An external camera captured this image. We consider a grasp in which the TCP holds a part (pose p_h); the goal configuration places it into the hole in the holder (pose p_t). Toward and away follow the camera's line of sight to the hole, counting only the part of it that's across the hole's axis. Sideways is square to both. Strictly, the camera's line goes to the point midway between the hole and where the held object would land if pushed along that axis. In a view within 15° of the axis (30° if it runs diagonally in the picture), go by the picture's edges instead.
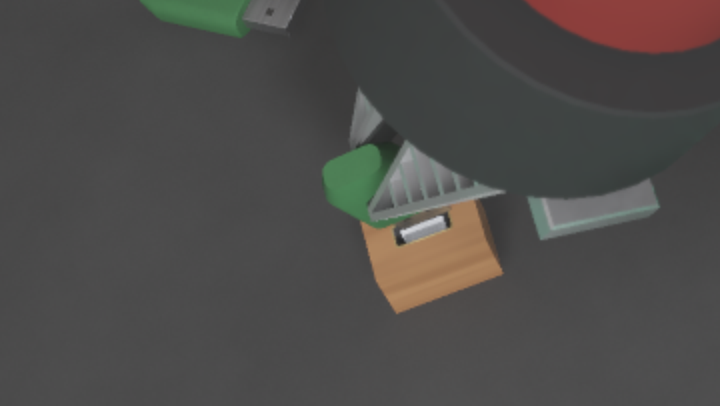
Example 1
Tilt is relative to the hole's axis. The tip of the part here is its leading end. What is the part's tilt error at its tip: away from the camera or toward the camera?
The tip is off by 6° away from the camera.
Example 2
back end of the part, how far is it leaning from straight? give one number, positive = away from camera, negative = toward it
-6°
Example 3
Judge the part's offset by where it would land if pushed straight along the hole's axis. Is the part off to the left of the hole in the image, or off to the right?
It's off to the right.
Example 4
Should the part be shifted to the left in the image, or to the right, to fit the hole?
It should be shifted to the left.
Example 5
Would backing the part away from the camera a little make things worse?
Yes
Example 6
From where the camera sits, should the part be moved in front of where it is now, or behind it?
in front
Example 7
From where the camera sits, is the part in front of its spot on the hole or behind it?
behind
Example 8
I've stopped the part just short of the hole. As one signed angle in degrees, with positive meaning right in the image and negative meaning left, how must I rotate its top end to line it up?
12°
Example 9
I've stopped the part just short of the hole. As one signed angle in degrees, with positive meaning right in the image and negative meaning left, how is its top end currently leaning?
-12°
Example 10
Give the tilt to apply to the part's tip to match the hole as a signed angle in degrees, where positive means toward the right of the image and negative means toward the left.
-12°
